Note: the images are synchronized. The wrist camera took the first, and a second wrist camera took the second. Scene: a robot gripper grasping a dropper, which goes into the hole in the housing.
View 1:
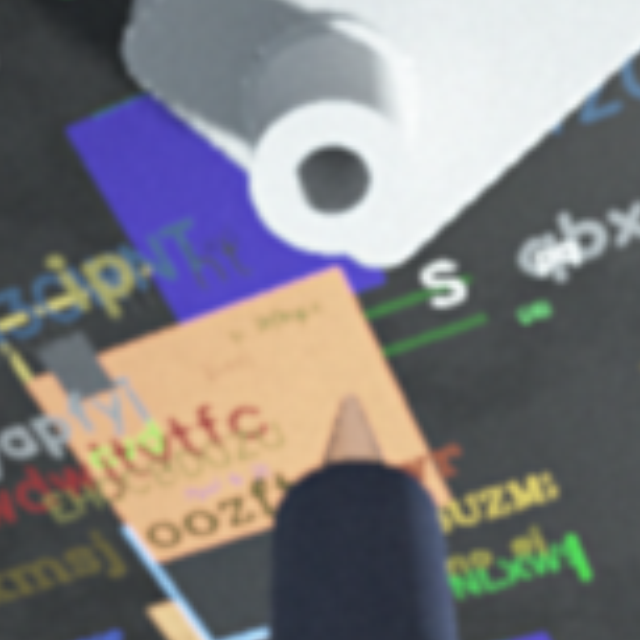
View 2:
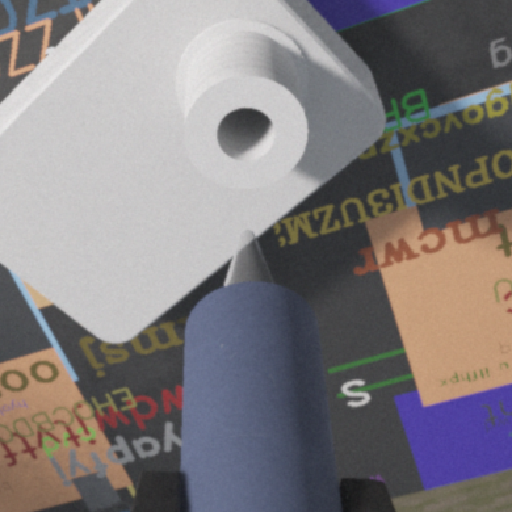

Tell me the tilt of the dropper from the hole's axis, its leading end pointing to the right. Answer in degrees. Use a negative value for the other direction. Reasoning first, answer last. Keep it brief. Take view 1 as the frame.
Leading end at (350, 400)
30 mm back along its center line: (358, 574)
If it were straight, that would be at (357, 586)
The difference has a component of 1.7 px to the right
At about 10.21 px/mm, that's 1.7 / 10.21 = 0.2 mm
Its rear end leans asin(0.2 / 30) = 0° that way
=> 0
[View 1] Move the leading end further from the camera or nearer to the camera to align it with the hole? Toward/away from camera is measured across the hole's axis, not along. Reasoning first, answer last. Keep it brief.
View 1: leading end at (350, 400), hole at (332, 180)
View 2: leading end at (247, 235), hole at (245, 134)
Let g be the gap along the axis, d the offset away from view 1's camera, and s the offset to the right in view 1
s ≈ 1.4 mm
In view 1 it looks 24.7 mm out along the axis: 0.47 g + 0.88 d - 0.01 s = 24.7
In view 2 it looks 14.5 mm out along the axis: 0.43 g - 0.9 d - 0.09 s = 14.5
Solving: g = 43.8 mm, d = 4.7 mm
=> nearer
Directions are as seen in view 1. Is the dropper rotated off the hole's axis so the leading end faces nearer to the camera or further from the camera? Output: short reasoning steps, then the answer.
If it were straight, the dropper would be seen about 37° from end-on
It's seen about 34° from end-on
Its rear end leans 37 - 34 = 3° nearer to the camera, so its leading end points further from the camera
=> further
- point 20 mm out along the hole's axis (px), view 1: (334, 256)
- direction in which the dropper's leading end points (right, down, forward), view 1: [0.00, -0.63, 0.78]
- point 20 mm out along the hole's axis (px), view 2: (249, 186)
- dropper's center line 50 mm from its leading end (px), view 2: (259, 497)
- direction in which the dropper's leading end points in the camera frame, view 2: [0.00, -0.63, 0.78]
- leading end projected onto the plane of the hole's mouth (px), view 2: (239, 110)
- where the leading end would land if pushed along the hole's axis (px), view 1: (343, 211)
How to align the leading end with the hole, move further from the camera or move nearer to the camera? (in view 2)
further
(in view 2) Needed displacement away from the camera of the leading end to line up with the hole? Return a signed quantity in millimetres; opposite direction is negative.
4.9
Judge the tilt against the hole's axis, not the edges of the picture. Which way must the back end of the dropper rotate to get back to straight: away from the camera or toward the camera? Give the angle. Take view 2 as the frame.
Toward the camera, 3°
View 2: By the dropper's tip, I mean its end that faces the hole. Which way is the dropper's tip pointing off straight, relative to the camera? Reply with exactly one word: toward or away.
toward
